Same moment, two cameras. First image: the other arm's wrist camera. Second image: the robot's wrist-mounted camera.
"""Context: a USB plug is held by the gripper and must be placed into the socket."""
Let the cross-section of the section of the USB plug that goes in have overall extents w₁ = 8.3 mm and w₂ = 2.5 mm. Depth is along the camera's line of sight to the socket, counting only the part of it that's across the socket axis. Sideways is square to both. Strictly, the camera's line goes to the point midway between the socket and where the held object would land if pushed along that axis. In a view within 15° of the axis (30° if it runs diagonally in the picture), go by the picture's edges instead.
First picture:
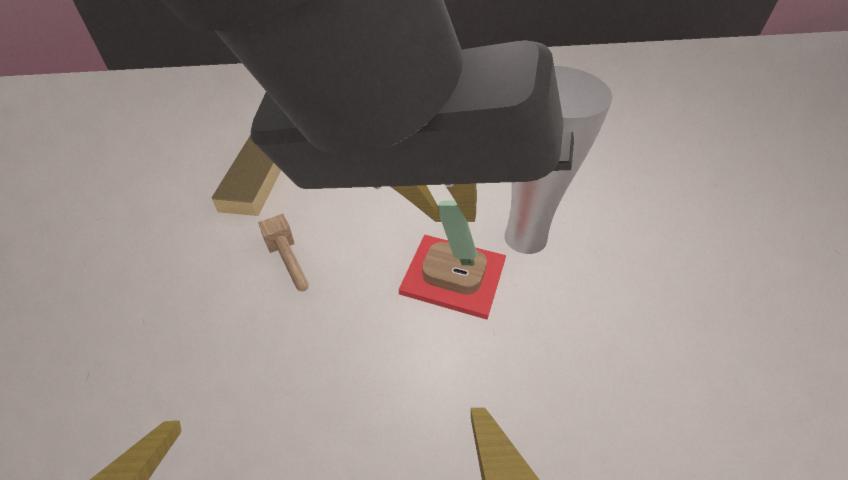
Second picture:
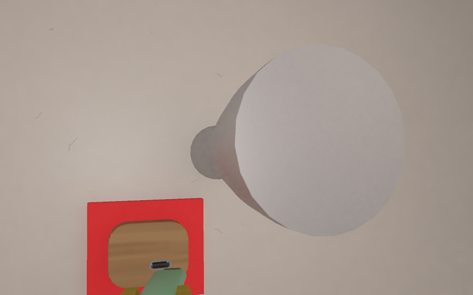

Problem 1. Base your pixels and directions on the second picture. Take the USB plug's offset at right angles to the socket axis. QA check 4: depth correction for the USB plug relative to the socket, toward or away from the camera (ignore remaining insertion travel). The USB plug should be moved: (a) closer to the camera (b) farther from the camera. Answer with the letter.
a
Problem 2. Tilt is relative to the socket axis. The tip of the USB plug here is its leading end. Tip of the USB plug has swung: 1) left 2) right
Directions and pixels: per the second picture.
2
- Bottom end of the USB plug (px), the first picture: (468, 264)
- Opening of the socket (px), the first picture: (460, 271)
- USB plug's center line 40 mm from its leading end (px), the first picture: (451, 212)
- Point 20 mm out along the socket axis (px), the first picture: (462, 249)
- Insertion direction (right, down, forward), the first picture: [-0.01, 0.67, 0.74]
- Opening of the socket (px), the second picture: (160, 264)
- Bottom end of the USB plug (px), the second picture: (172, 270)
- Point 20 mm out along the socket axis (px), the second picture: (166, 276)
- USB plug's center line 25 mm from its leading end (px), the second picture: (162, 289)
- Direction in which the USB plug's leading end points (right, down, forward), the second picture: [-0.01, 0.03, 1.00]
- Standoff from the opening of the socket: 9.3 mm
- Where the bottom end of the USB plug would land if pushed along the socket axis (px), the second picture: (169, 265)
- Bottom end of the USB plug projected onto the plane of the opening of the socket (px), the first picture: (466, 274)
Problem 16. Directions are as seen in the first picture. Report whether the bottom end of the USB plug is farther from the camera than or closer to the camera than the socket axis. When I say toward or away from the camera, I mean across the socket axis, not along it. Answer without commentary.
Closer
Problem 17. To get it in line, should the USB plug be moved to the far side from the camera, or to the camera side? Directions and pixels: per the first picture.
To the far side from the camera, 1.4 mm.
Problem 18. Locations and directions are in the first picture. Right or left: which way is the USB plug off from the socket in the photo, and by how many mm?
Right, 4.1 mm
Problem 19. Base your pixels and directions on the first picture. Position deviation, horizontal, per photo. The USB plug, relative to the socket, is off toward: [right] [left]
Right
